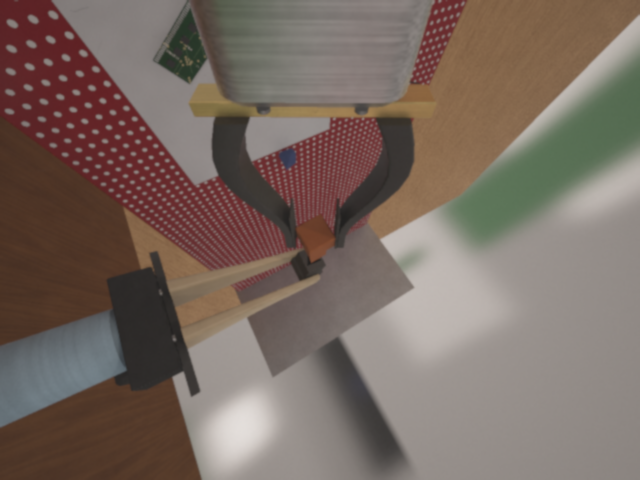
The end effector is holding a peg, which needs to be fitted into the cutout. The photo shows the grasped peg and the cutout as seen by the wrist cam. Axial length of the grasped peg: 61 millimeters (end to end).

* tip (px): (316,254)
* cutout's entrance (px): (312,258)
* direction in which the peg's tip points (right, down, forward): [0.00, 0.32, 0.95]
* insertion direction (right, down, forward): [-0.31, 0.47, 0.83]
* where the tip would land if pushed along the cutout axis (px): (311,260)
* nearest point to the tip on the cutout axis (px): (316,252)
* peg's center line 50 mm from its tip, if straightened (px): (336,227)
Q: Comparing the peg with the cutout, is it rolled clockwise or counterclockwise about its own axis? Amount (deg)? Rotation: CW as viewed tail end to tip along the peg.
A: counterclockwise, 2.9°
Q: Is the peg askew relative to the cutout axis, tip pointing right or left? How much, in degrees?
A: right, 17.6°
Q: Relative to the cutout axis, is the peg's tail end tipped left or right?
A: left
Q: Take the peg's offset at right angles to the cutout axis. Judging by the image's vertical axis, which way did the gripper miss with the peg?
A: Down
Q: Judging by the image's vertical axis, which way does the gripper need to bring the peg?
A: Up
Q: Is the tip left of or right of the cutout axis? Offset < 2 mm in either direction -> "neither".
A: neither
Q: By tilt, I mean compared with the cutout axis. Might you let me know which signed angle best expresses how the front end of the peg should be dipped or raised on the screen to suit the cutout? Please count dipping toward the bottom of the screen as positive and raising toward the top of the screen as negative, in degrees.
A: +10.7°
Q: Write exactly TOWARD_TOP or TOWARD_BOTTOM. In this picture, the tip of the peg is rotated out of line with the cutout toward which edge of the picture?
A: TOWARD_TOP
